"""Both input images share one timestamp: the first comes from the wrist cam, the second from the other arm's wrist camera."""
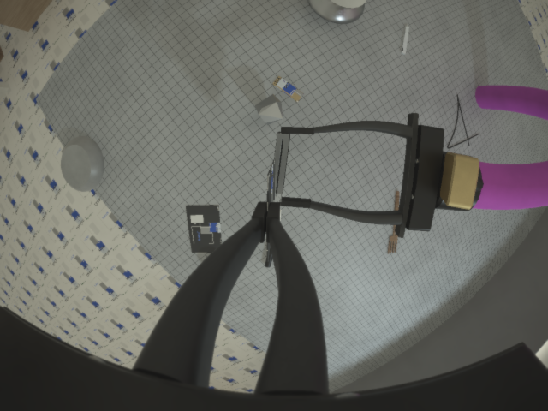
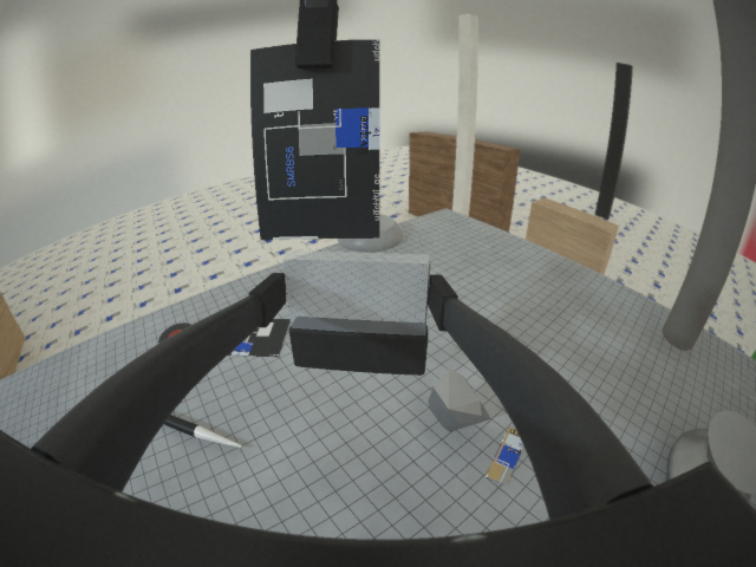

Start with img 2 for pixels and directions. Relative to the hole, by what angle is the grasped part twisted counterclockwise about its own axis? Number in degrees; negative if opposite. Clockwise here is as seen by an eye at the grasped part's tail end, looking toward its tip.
6
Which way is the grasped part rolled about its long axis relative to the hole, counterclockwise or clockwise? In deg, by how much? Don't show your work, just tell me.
6° counterclockwise
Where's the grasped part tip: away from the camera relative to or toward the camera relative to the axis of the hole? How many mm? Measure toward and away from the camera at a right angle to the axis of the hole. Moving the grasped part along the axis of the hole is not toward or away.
5.9 mm away
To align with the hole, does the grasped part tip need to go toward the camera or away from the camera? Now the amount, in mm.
5.9 mm toward
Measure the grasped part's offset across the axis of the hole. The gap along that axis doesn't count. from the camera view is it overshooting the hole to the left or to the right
to the left
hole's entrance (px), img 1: (279, 168)
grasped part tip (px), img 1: (274, 187)
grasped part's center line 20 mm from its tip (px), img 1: (273, 193)
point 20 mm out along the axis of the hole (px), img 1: (278, 171)
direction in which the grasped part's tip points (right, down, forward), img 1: [0.05, -0.30, 0.95]
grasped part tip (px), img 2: (318, 238)
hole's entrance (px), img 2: (355, 256)
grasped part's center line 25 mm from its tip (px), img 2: (315, 182)
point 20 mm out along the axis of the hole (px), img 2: (354, 211)
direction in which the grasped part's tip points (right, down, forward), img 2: [0.00, 0.91, 0.42]
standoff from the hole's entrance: 7.1 mm
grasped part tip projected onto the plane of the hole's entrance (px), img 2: (319, 253)
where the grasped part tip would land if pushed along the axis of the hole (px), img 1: (274, 185)
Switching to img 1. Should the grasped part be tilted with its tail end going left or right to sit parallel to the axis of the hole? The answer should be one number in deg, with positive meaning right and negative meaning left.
0
